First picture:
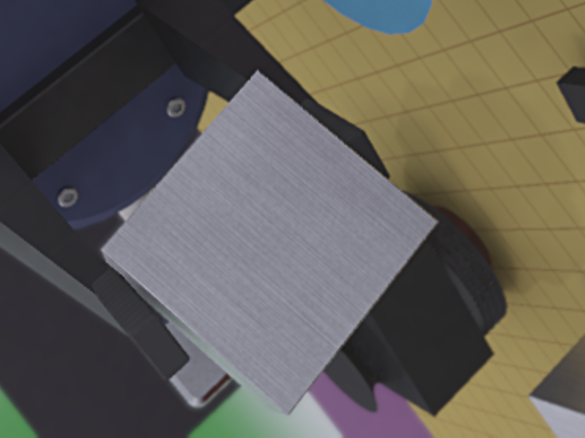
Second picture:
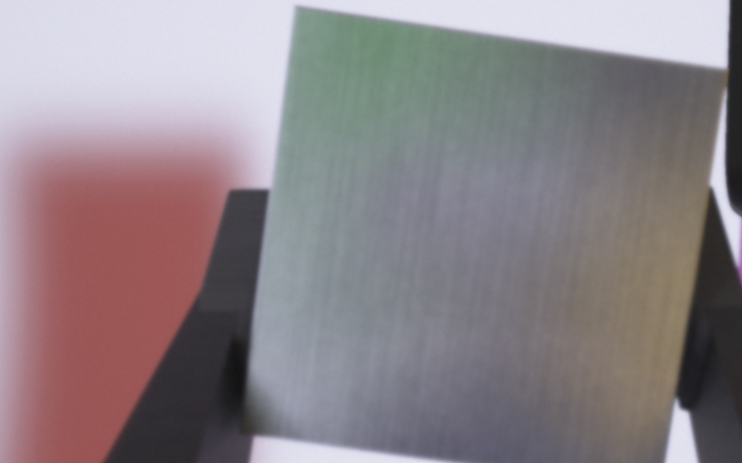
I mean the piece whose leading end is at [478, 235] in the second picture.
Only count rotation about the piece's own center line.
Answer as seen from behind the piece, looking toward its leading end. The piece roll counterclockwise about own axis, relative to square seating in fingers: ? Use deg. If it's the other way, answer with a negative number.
-8.7
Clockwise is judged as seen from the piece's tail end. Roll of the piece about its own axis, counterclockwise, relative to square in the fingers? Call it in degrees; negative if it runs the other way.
-8.7
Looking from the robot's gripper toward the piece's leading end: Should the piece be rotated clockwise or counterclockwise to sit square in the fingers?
Counterclockwise
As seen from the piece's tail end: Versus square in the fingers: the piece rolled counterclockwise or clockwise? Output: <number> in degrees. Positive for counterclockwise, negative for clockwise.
-8.7
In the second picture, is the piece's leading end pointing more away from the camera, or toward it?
Away
